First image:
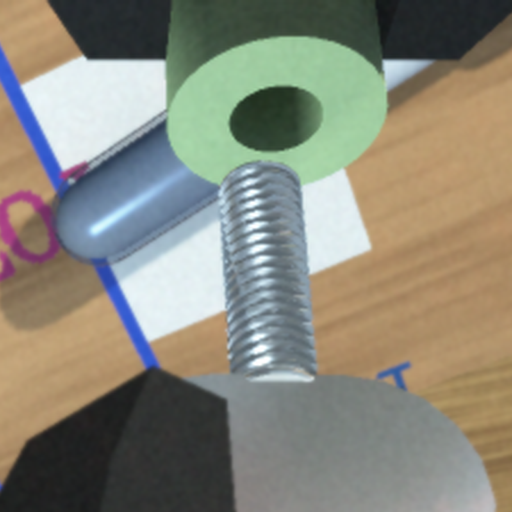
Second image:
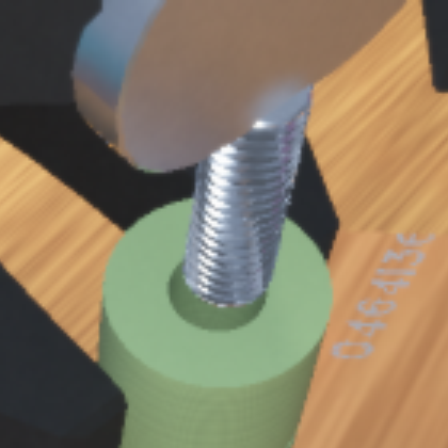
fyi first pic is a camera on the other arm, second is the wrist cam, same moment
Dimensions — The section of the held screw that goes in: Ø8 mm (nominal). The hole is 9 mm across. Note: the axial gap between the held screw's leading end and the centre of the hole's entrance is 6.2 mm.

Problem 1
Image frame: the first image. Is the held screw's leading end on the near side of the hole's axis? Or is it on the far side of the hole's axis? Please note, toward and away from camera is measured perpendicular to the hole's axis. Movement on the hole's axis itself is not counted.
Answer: Far side
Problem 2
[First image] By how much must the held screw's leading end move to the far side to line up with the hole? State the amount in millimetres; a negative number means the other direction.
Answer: -2
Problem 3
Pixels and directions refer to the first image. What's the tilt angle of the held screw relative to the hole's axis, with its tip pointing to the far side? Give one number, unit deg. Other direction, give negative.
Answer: 0
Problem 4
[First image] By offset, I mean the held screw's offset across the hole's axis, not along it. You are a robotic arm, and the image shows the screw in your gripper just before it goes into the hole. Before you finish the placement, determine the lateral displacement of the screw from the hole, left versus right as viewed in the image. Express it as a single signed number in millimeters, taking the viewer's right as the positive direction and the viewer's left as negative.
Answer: -2 mm
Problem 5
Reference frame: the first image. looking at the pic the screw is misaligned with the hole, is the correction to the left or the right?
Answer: to the right
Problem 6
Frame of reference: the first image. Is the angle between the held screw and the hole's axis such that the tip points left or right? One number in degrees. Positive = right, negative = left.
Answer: 0
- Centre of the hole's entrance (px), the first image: (276, 119)
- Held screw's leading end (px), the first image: (259, 185)
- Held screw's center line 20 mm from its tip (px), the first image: (272, 366)
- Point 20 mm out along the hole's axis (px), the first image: (290, 294)
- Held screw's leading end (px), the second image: (227, 272)
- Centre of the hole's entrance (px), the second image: (217, 290)
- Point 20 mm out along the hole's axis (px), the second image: (244, 139)
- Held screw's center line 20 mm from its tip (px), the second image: (257, 111)
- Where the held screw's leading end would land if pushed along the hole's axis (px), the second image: (219, 314)
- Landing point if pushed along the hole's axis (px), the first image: (255, 135)
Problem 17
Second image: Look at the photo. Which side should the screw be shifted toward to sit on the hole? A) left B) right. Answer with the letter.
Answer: A
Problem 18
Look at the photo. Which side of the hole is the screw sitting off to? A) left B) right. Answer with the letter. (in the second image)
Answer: B
